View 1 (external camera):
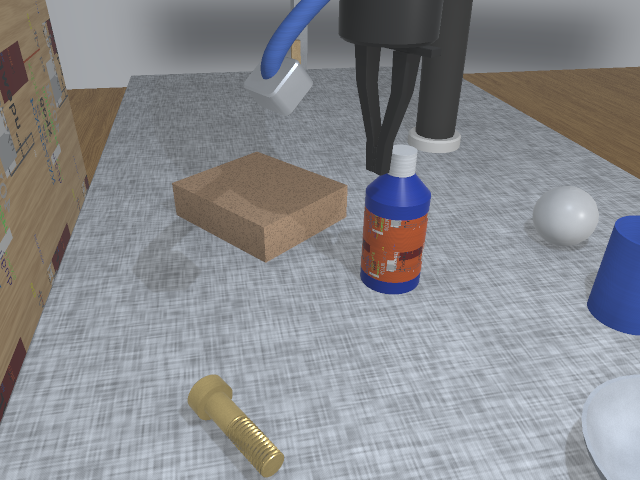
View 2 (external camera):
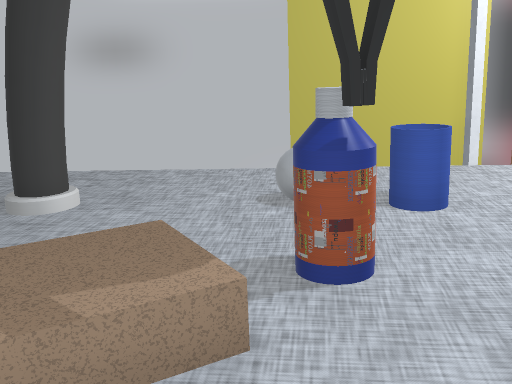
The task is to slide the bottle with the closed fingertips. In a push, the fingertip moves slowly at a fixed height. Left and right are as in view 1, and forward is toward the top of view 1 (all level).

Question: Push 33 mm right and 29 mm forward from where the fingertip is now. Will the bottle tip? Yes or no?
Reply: Yes
